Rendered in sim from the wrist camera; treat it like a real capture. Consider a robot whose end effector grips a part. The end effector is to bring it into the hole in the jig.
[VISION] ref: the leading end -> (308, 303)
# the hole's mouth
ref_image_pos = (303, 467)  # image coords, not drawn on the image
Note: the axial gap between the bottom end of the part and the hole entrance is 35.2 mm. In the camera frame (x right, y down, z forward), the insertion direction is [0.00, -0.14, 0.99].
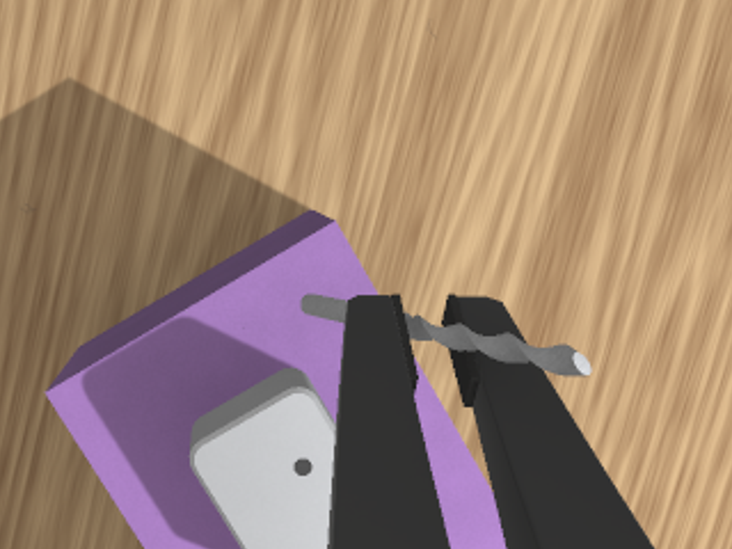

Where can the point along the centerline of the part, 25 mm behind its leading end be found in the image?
(389, 321)

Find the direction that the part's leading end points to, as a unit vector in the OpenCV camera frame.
[-0.42, -0.10, 0.90]

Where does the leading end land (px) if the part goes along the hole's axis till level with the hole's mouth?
(292, 279)

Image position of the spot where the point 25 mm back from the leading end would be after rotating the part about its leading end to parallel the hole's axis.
(324, 327)

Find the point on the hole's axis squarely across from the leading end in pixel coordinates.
(320, 527)

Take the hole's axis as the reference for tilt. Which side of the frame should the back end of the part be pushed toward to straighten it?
Left

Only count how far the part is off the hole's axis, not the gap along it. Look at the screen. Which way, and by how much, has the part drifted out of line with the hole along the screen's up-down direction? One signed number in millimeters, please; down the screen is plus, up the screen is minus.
-42.4 mm
